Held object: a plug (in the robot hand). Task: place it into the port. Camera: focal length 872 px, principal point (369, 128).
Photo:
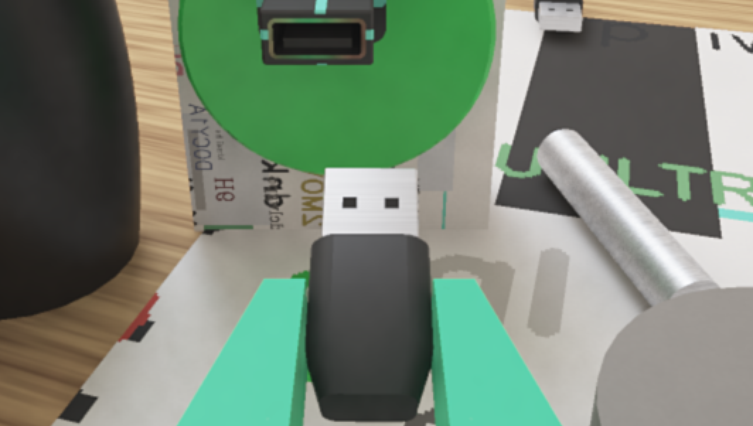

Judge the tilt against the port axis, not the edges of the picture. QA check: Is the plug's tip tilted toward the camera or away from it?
The tip is tilted 21.3° toward the camera.

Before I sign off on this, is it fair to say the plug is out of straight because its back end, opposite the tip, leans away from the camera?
Yes

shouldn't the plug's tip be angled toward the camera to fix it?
no

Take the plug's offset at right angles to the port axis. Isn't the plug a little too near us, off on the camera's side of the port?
No

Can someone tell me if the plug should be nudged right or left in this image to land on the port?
It should be nudged left.

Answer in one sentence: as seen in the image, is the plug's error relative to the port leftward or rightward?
Its error is rightward.

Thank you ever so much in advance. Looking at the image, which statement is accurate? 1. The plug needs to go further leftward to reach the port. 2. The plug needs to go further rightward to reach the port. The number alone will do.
1
